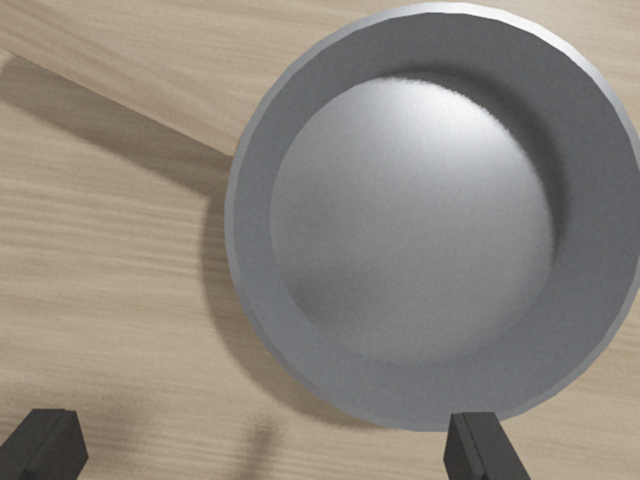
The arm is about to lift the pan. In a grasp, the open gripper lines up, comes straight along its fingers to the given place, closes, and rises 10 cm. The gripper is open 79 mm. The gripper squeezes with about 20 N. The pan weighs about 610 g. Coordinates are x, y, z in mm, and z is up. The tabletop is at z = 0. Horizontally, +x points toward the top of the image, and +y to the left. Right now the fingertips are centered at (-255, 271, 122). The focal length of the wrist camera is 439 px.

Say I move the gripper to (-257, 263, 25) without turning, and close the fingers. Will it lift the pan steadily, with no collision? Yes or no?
No

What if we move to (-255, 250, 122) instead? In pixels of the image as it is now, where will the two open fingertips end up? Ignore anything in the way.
(180, 432) and (541, 435)

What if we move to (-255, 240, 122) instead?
(227, 432) and (586, 435)

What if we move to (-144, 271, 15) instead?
(201, 68) and (379, 71)

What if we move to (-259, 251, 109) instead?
(195, 420) and (510, 422)
